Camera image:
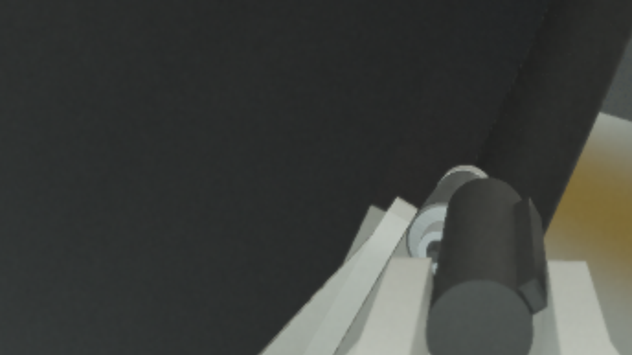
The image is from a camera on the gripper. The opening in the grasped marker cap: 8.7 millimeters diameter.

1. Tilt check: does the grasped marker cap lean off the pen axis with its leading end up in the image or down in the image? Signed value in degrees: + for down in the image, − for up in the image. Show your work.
Leading end at (485, 215)
30 mm back along its center line: (481, 288)
If it were straight, that would be at (474, 251)
The difference has a component of 37.4 px down in the image
At about 8.21 px/mm, that's 37.4 / 8.21 = 4.6 mm
Its rear end leans asin(4.6 / 30) = 9° that way, so its leading end points up in the image
=> -9
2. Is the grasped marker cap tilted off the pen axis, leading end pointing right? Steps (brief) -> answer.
Leading end at (485, 215)
30 mm back along its center line: (481, 288)
If it were straight, that would be at (474, 251)
The difference has a component of 7.2 px right
At about 8.06 px/mm, that's 7.2 / 8.06 = 0.9 mm
Its rear end leans asin(0.9 / 30) = 2° that way, so its leading end points left
=> no
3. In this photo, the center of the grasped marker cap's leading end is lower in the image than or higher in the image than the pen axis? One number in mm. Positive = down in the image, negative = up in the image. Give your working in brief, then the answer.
Leading end at (485, 215), pen at (432, 257)
Gap along the axis ≈ 17.5 mm
Pushed straight on, it lands at (490, 200)
Its miss has a component of 57.0 px up in the image
Scale that way ≈ 6.02 px/mm
Offset = 57.0 / 6.02 = 9.5 mm
=> -9.5
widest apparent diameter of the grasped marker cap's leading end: 79 px
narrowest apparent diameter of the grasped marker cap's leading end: 77 px
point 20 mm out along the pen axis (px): (420, 282)
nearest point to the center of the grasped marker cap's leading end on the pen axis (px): (421, 279)
